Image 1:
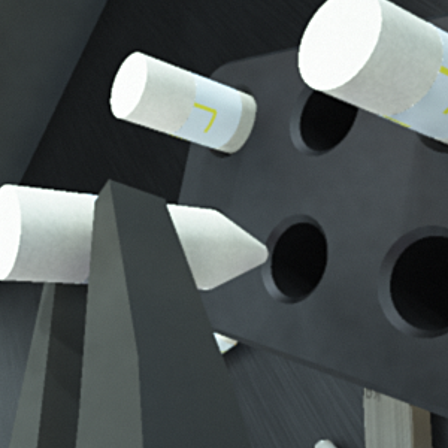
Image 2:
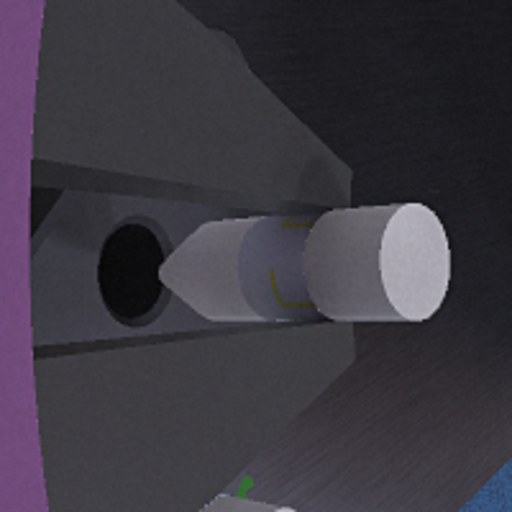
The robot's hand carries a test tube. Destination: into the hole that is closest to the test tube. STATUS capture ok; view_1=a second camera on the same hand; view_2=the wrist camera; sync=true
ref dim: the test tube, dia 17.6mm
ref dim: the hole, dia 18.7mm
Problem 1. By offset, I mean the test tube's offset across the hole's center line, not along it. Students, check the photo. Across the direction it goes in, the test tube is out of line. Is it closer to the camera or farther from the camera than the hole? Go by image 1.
Closer
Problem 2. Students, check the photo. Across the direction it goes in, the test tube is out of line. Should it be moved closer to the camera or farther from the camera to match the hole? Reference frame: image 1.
Farther
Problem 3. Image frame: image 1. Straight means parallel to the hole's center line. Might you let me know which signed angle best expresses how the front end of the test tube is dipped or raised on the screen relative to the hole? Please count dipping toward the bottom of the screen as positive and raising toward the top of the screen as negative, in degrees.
-6°
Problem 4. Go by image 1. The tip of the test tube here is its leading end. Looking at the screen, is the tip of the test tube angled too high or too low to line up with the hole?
Too high
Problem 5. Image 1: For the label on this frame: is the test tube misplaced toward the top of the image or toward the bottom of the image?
Bottom
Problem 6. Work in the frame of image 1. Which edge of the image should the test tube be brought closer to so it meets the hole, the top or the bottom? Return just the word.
top
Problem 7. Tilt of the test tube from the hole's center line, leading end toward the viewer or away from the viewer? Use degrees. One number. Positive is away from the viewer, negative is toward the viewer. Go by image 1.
1
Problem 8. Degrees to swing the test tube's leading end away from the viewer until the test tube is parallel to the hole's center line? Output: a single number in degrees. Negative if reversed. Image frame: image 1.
-1
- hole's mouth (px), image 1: [292, 258]
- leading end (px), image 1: [261, 254]
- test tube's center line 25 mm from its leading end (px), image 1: [172, 246]
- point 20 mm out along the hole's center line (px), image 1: [228, 243]
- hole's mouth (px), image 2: [138, 271]
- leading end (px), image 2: [167, 273]
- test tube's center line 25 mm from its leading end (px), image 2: [249, 269]
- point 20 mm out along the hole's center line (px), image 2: [204, 274]
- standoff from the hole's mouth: 10.5 mm
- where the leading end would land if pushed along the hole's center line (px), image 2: [134, 271]
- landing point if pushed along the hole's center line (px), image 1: [294, 262]
